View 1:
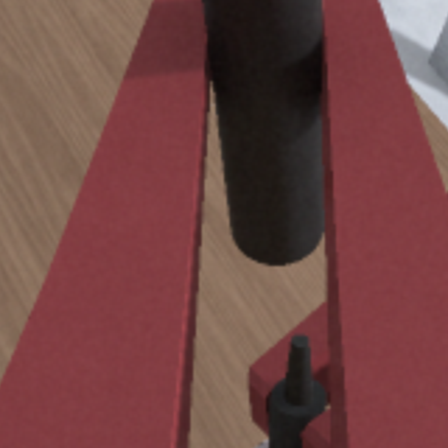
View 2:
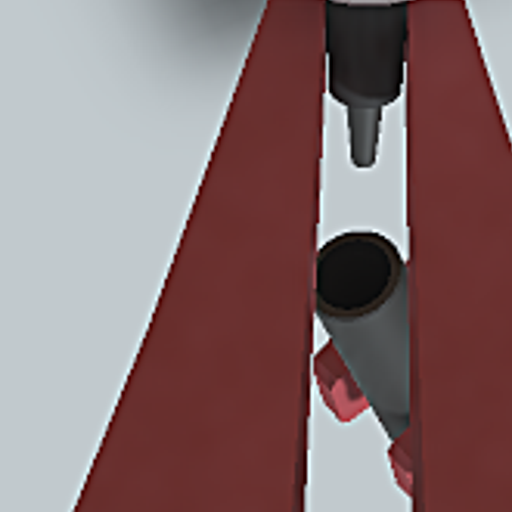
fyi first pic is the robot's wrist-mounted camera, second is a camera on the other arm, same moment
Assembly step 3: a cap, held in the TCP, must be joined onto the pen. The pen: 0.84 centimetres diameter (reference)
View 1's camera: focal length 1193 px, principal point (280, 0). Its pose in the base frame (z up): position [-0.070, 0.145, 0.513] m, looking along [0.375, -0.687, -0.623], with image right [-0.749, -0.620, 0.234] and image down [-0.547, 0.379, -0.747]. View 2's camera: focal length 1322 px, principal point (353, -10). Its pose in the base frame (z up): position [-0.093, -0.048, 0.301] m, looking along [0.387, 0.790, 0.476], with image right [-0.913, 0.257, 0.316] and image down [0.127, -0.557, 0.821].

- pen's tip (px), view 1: (300, 340)
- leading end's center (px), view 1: (277, 225)
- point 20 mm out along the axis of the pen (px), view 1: (303, 215)
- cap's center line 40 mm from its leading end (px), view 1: (262, 10)
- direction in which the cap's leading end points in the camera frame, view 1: [0.04, 0.68, 0.73]
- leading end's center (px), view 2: (352, 274)
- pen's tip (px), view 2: (363, 160)
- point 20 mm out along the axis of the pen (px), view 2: (360, 298)
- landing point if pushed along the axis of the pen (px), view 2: (354, 140)
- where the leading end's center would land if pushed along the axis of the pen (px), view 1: (275, 346)
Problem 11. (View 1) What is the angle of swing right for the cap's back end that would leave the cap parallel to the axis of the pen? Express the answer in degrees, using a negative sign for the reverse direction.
2
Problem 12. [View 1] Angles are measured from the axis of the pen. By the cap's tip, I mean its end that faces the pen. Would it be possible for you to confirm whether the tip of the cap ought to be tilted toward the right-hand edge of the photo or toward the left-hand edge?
It ought to be tilted toward the left-hand edge.
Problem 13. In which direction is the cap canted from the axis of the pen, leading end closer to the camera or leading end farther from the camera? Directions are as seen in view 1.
farther
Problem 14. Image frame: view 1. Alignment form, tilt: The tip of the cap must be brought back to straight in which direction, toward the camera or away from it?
The tip must be brought back 22° toward the camera.
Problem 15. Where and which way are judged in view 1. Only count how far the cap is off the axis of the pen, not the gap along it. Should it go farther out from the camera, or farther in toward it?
Farther out from the camera, 1.3 mm.
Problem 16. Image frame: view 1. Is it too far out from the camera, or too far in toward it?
Too far in toward the camera, 1.3 mm.
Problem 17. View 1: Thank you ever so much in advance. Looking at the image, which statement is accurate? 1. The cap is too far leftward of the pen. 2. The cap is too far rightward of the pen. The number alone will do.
1
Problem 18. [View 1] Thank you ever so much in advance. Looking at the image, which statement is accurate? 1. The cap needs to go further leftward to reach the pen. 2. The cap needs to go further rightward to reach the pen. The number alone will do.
2
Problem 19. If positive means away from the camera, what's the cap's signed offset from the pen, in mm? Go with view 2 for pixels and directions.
+3.3 mm
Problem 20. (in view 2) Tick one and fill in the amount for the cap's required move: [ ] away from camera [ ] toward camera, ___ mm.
Toward camera, 3.3 mm
